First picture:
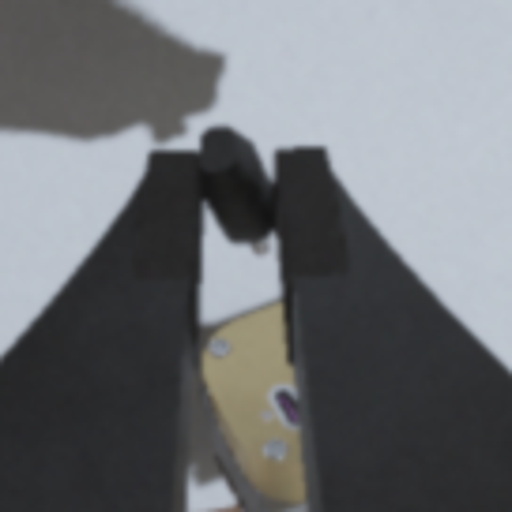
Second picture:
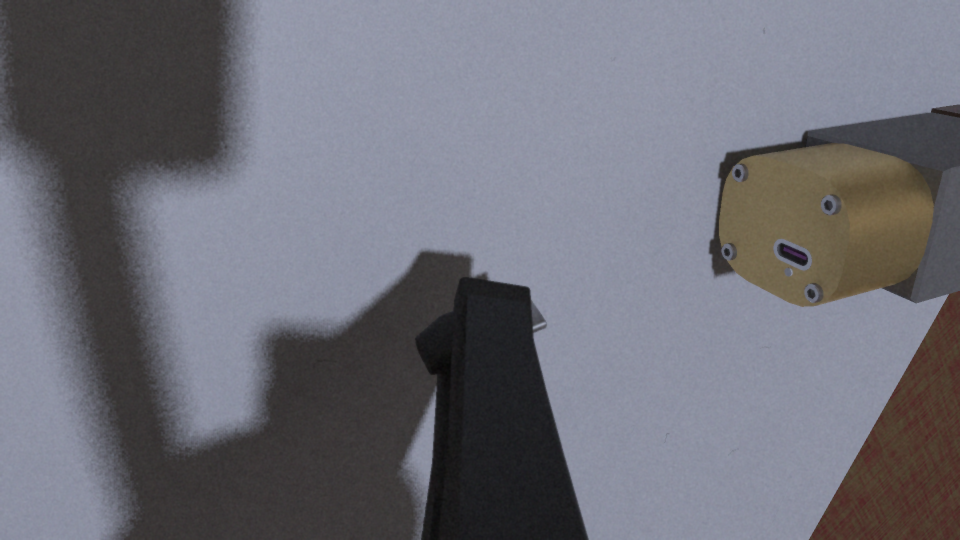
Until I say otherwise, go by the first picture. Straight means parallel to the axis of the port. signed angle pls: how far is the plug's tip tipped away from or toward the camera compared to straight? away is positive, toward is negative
+2°
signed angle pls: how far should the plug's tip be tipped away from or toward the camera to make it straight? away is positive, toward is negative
-2°
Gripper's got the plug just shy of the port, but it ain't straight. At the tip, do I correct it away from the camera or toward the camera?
Toward
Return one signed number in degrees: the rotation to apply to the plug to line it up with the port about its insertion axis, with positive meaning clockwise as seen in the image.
-22
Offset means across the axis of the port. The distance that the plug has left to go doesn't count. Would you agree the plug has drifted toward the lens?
No
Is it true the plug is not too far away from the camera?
No
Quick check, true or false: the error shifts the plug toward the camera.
False
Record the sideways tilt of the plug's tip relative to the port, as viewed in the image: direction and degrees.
Right, 9°
